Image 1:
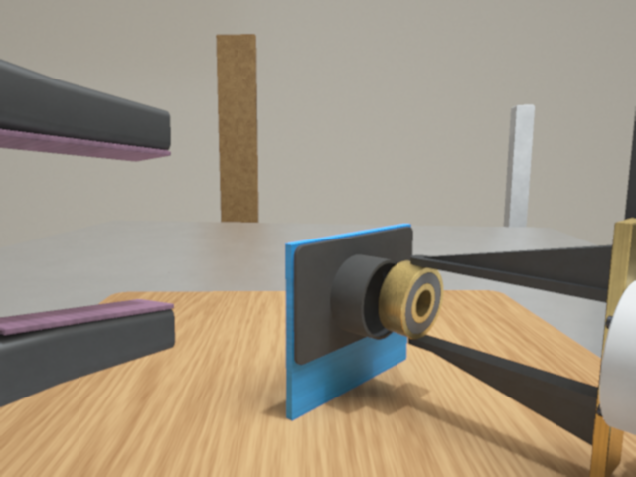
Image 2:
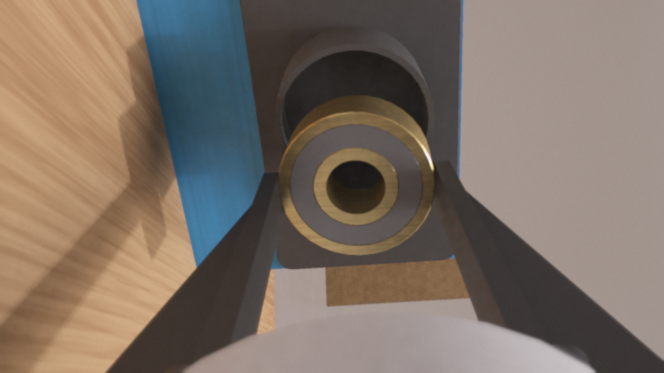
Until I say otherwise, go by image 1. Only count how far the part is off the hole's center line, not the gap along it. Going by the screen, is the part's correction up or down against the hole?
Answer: The correction is down on the screen.

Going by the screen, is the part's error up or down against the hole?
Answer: The error is up on the screen.

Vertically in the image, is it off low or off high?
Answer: High

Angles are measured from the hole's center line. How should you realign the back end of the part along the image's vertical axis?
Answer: Tilt it up

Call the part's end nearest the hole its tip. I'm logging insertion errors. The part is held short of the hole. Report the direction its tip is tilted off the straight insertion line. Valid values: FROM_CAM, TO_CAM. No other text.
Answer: FROM_CAM

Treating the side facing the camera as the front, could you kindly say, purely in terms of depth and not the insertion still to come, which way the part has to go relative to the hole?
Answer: Toward the front
